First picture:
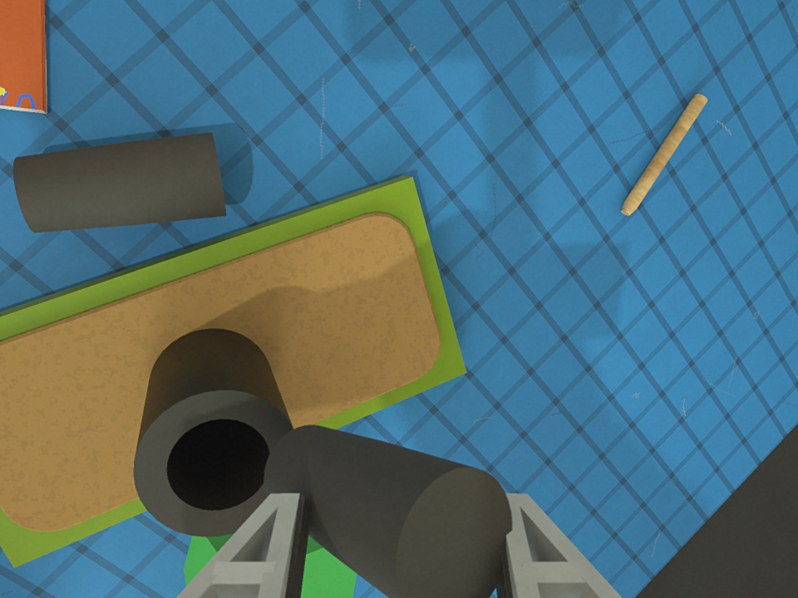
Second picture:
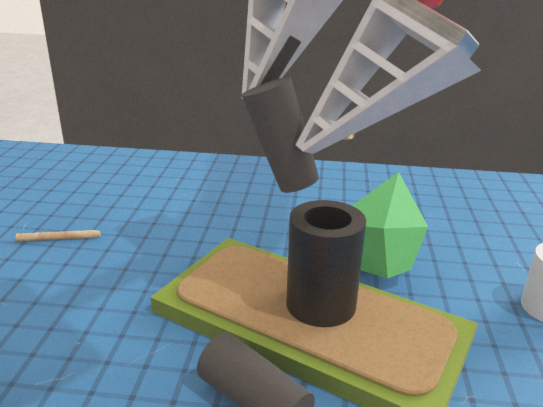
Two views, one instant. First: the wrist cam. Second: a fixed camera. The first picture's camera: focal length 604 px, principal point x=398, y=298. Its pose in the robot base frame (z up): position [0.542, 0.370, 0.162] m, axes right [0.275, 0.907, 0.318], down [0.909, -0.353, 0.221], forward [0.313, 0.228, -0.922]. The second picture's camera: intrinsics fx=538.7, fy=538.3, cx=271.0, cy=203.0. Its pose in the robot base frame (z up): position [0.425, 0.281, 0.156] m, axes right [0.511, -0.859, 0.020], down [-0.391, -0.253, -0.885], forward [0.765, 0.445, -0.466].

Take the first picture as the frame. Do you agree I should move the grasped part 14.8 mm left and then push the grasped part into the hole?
Not yet. Tilt the grasped part's rear end 20° left and 8° to the far side, pivoting on its tip. Then make that move, and slide it straight in.
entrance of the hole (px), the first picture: x=219, y=465
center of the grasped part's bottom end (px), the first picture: x=306, y=470
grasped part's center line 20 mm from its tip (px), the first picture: x=367, y=500
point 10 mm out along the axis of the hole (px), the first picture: x=222, y=492
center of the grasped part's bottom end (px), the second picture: x=299, y=183
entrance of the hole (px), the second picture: x=327, y=217
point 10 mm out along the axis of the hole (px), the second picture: x=329, y=194
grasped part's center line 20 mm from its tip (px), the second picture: x=283, y=137
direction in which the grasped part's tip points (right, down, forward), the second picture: [0.33, 0.88, 0.34]
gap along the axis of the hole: 10.1 mm
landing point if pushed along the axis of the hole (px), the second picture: x=298, y=205
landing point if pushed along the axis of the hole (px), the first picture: x=297, y=445

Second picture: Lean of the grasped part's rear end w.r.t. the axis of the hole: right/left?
left
